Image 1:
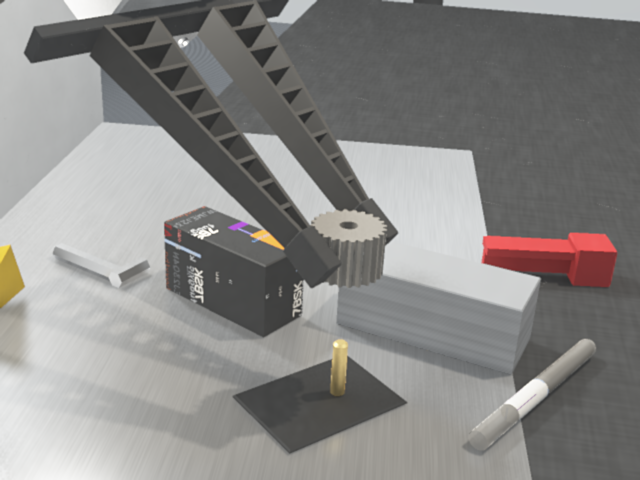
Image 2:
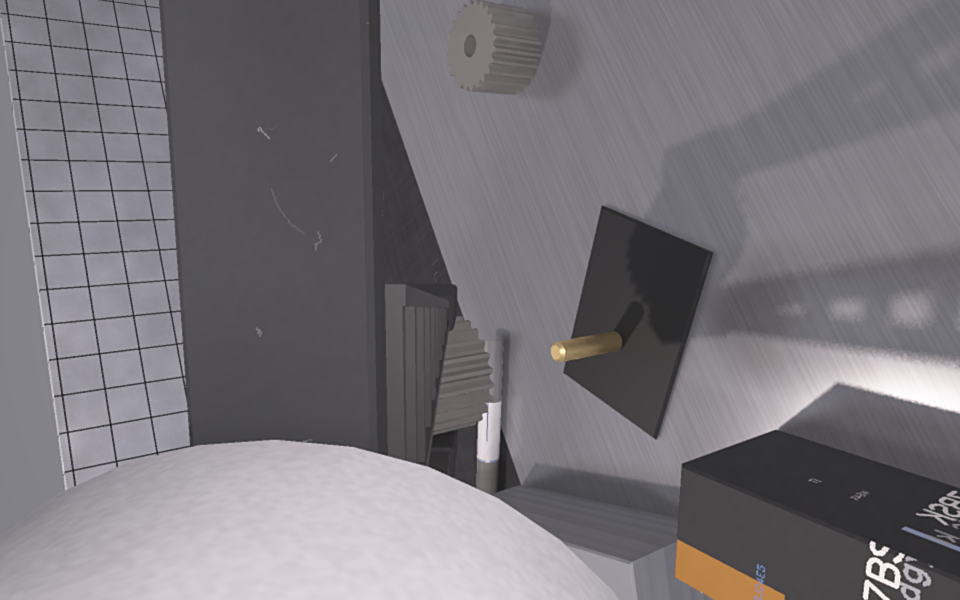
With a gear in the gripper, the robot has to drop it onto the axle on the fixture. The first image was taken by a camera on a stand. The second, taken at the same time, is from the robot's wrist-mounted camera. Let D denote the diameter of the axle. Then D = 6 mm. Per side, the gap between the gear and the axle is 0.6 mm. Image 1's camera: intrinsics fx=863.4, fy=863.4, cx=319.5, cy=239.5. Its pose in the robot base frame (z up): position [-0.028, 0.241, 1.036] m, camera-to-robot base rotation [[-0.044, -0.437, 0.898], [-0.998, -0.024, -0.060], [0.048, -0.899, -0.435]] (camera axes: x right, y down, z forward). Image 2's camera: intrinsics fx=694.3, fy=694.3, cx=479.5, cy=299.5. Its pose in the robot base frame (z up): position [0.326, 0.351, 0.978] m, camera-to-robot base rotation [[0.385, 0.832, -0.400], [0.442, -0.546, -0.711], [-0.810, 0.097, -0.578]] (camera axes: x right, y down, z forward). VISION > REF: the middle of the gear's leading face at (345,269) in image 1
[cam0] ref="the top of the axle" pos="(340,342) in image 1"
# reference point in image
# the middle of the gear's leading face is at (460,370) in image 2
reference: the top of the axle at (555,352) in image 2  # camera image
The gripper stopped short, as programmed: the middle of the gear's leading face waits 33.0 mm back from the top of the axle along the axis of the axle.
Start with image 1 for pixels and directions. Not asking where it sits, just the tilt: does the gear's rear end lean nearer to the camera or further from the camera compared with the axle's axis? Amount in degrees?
0 deg
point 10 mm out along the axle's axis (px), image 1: (342,320)
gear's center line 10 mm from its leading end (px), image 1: (347,246)
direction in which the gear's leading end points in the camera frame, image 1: [-0.05, 0.90, 0.44]
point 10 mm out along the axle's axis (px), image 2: (528,357)
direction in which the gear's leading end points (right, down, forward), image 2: [0.81, -0.09, 0.58]
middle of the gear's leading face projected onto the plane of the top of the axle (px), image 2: (555,352)
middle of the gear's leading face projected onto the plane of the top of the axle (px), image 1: (340,342)
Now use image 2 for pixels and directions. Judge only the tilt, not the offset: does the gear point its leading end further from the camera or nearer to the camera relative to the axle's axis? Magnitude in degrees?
0 deg
